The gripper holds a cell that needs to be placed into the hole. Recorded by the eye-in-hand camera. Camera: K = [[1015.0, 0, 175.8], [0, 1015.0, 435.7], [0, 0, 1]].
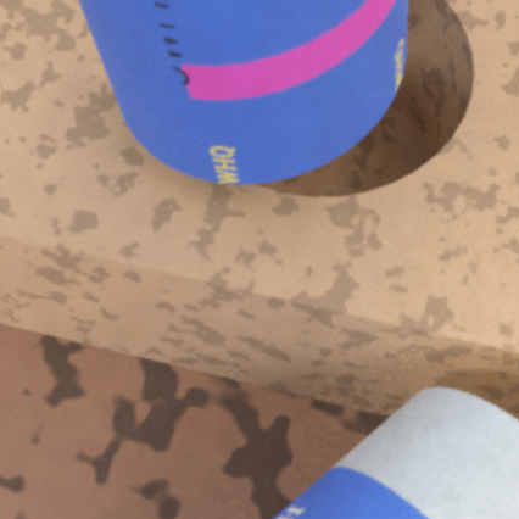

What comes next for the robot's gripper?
Swing the cell's tail end 7° right, pivoting on its tip. Shift the cell 5.9 mm right and 2.3 mm away from the camera. Then push it straight in.
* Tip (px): (257, 61)
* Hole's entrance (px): (322, 67)
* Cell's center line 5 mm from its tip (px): (250, 21)
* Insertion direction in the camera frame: [0.07, 0.33, 0.94]
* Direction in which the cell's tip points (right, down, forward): [0.19, 0.33, 0.92]
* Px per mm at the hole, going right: 10.9
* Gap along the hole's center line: 3.5 mm
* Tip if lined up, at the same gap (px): (324, 41)
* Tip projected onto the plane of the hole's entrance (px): (257, 87)
